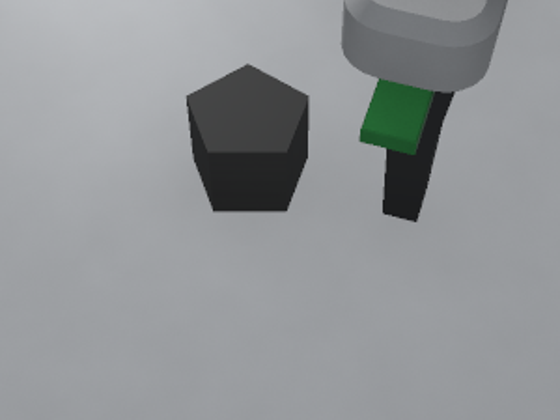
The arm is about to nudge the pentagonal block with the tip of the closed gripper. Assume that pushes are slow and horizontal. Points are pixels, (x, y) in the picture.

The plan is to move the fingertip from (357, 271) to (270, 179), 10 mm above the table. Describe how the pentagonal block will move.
It slides along with almost no turn.
